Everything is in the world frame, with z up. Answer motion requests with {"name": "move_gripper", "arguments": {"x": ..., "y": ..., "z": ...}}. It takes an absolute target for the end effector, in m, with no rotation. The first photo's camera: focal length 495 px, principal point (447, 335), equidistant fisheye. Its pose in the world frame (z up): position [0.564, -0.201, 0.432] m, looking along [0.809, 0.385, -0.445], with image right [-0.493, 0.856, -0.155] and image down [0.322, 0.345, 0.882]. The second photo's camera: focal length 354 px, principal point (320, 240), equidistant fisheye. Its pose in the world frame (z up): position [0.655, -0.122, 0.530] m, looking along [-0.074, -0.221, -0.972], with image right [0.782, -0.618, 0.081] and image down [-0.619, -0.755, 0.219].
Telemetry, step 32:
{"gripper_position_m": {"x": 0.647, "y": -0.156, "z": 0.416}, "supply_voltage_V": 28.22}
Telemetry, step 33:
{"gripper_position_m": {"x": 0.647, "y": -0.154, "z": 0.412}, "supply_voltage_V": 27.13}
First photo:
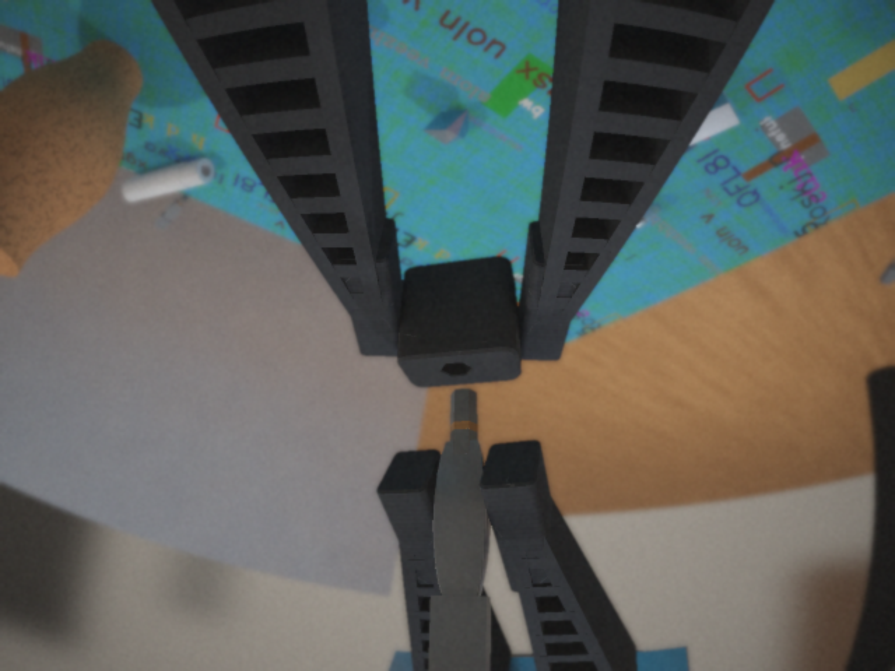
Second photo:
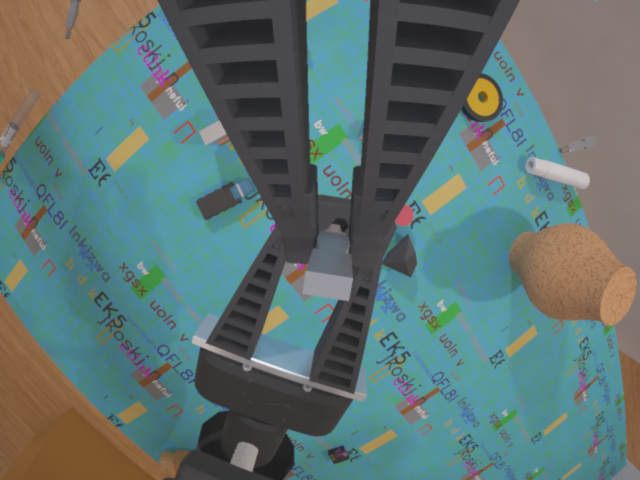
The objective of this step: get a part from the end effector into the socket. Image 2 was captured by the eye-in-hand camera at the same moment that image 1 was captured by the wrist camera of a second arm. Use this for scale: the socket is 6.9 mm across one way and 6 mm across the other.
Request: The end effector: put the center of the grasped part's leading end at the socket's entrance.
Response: {"name": "move_gripper", "arguments": {"x": 0.650, "y": -0.155, "z": 0.406}}
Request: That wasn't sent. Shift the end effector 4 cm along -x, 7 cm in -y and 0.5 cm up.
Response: {"name": "move_gripper", "arguments": {"x": 0.607, "y": -0.224, "z": 0.417}}
